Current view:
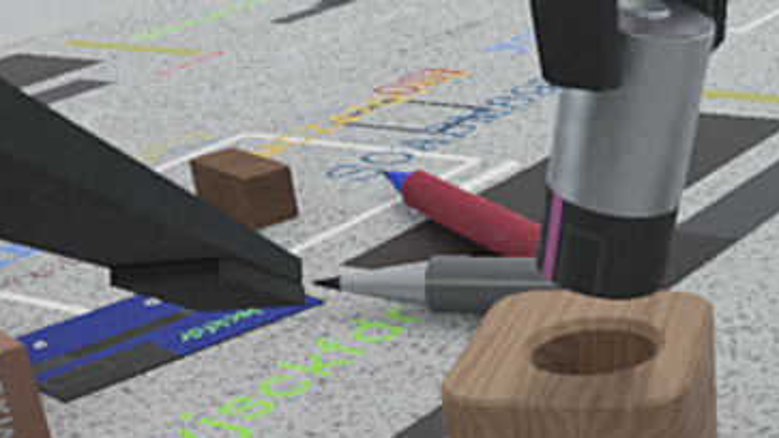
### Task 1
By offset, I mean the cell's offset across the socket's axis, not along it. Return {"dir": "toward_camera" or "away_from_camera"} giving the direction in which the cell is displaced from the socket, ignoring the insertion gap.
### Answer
{"dir": "toward_camera"}
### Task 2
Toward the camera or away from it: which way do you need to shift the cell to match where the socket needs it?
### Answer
Away
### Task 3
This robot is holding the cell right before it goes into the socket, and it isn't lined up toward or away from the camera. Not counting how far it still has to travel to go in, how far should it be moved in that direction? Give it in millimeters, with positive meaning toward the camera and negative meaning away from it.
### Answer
-9 mm
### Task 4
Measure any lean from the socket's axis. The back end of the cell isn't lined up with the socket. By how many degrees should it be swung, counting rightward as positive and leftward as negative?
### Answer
-12.8°
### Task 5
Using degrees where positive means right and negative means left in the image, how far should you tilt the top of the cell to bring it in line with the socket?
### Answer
-12.8°
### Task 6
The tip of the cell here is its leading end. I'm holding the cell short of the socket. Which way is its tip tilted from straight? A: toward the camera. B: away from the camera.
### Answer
B
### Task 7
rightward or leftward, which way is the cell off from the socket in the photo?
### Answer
rightward
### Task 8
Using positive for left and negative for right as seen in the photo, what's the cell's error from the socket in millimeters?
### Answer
-3 mm
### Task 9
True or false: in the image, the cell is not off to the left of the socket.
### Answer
True
